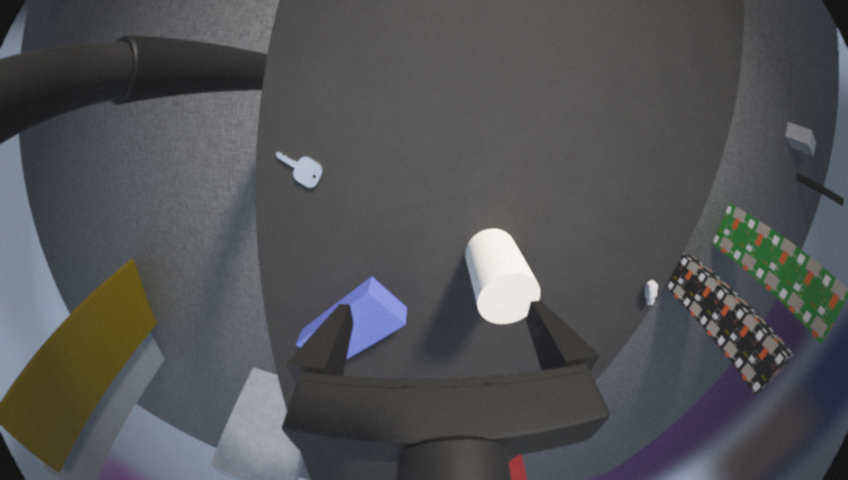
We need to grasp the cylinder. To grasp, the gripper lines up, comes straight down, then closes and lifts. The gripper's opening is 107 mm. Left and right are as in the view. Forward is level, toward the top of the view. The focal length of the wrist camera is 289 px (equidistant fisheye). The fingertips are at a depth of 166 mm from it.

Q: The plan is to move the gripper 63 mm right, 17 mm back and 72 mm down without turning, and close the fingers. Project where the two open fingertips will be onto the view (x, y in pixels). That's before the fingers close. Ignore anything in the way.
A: (448, 271) and (565, 268)

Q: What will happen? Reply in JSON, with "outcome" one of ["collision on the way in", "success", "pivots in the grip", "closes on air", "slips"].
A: {"outcome": "success"}

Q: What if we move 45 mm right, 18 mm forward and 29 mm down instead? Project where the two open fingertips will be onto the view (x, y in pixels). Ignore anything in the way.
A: (426, 263) and (578, 259)

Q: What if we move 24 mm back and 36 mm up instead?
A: (347, 385) and (534, 380)

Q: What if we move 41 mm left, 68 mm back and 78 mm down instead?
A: (336, 311) and (447, 312)

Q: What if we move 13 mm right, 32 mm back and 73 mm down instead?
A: (388, 285) and (511, 283)
